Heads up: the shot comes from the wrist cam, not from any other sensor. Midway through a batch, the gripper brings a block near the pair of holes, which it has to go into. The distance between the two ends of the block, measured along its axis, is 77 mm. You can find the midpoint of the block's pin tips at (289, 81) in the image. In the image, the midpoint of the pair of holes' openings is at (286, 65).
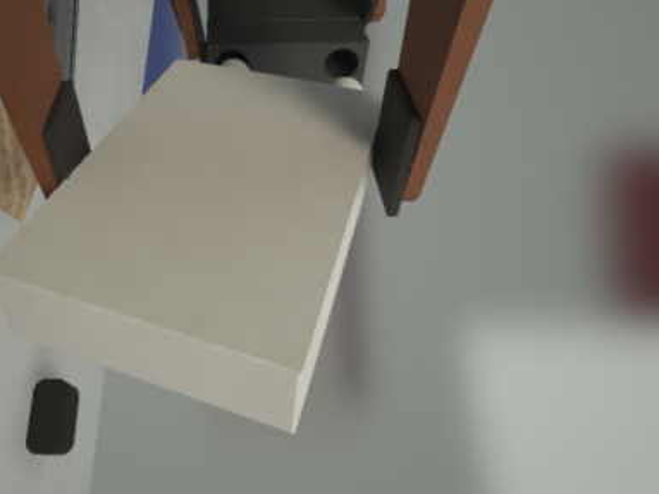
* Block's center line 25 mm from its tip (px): (255, 140)
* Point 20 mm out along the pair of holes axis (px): (295, 112)
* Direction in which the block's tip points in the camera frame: [0.35, -0.62, 0.70]
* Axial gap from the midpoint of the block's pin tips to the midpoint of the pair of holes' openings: 7.3 mm
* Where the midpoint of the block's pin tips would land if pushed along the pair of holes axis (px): (286, 65)
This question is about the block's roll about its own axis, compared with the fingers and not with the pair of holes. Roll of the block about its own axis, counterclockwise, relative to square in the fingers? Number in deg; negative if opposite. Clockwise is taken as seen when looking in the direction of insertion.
-0.3
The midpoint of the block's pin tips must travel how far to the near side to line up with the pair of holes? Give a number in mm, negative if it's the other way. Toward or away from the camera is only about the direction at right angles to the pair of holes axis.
0.0
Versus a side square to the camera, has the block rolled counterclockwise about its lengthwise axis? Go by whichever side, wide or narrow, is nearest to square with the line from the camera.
Yes
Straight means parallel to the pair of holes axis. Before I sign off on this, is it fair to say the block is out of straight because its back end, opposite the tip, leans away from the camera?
No
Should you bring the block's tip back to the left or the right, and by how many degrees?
The left, 21.1°
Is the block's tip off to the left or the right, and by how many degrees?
The right, 21.1°
